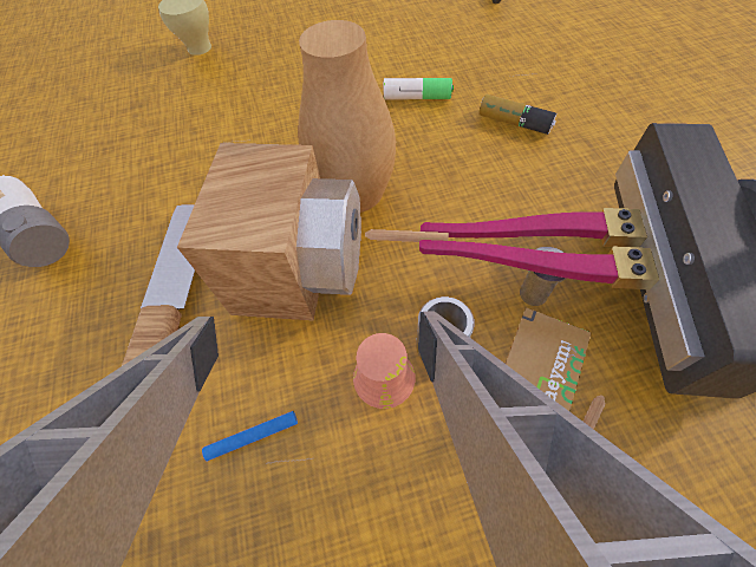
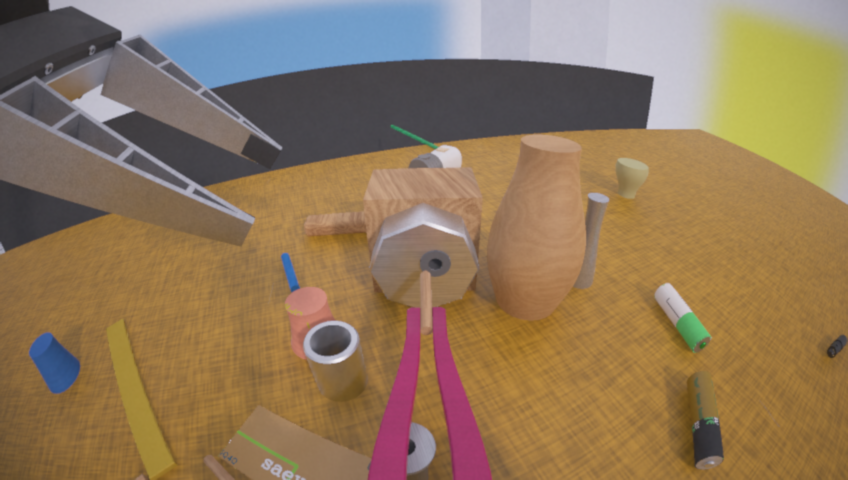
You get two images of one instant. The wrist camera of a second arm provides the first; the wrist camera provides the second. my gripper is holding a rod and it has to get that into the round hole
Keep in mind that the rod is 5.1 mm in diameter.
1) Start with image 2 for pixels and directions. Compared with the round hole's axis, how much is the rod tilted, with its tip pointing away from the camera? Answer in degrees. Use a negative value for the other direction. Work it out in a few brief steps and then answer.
If it were straight, the rod would be seen about 37° from end-on
It's seen about 37° from end-on
Its rear end leans 37 - 37 = 0°
Answer: 0
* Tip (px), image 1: (364, 234)
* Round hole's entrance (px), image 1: (356, 224)
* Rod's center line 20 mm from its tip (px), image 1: (405, 236)
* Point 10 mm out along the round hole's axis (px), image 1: (375, 225)
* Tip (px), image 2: (425, 271)
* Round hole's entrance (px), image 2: (435, 264)
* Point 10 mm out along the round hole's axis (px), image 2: (436, 276)
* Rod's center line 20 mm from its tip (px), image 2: (425, 298)
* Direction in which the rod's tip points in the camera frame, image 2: [-0.01, -0.53, 0.85]
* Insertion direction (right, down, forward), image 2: [-0.01, -0.53, 0.85]
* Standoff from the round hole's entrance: 5.0 mm
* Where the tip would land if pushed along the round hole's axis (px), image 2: (425, 265)
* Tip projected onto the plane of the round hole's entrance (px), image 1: (354, 233)
